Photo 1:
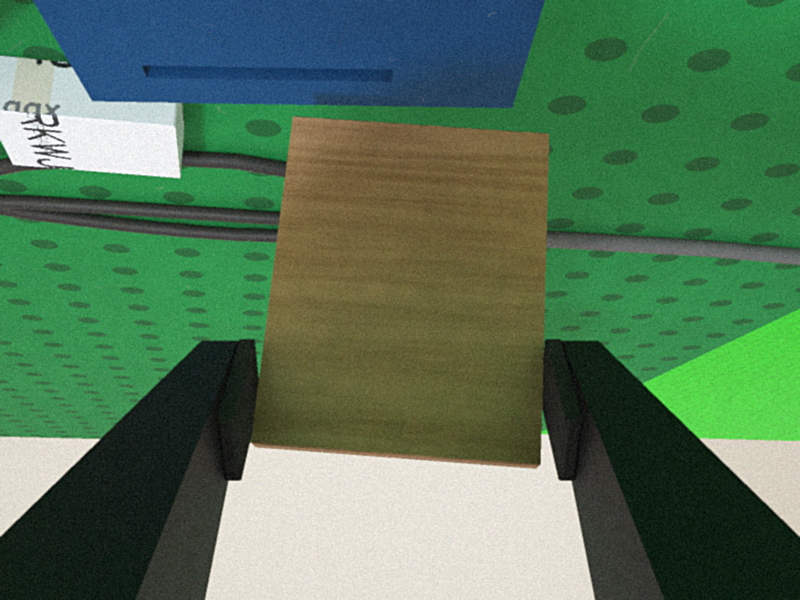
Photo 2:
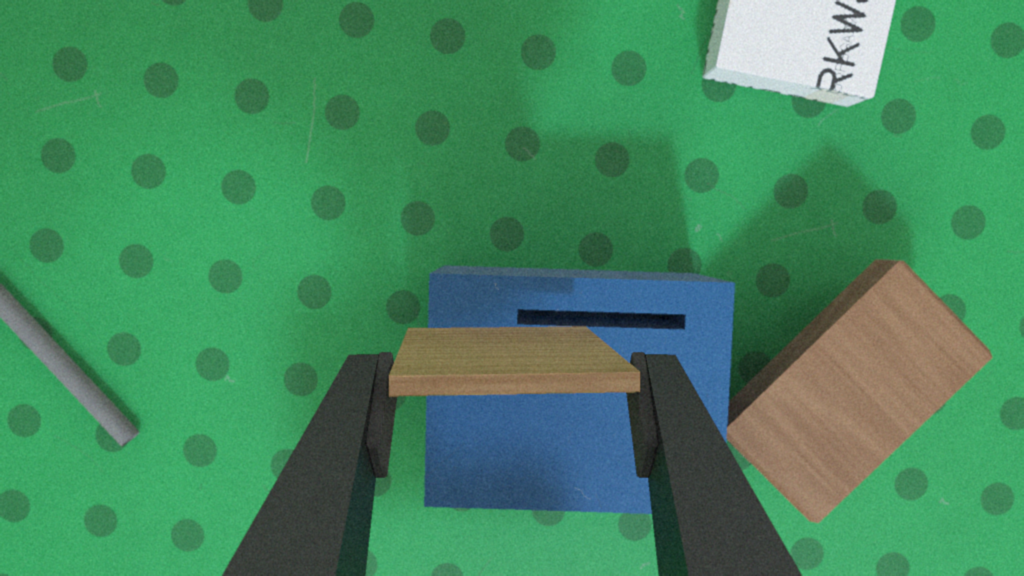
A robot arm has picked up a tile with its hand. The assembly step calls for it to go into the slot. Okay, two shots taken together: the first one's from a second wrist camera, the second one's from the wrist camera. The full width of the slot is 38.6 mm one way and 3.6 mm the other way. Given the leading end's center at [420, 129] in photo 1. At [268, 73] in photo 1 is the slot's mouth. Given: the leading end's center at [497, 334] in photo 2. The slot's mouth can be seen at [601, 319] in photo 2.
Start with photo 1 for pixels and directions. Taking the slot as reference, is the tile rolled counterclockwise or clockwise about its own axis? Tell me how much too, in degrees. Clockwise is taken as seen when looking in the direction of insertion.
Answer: 2 deg counterclockwise

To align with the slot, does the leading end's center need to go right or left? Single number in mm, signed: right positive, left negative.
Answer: -23.4

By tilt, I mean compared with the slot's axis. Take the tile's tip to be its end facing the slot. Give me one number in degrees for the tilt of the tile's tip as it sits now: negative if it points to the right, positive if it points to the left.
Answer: -4°

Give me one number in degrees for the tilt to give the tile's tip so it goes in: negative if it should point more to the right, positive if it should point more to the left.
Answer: +4°

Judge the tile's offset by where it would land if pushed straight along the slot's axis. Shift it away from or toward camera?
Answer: Away
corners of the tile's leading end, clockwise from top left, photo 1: [293, 115], [549, 132], [545, 143], [295, 126]
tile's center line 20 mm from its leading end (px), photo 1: [410, 252]
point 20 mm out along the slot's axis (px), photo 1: [263, 191]
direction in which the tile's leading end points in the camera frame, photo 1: [0.08, -0.95, 0.32]
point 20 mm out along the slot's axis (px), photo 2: [612, 330]
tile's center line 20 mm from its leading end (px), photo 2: [503, 350]
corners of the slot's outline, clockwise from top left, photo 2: [517, 309], [685, 314], [685, 329], [516, 324]
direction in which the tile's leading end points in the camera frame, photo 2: [-0.08, -0.09, 0.99]
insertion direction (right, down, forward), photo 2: [0.00, -0.07, 1.00]
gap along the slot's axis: 10.8 mm
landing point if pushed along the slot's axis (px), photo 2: [498, 328]
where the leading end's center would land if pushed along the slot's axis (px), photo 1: [419, 66]
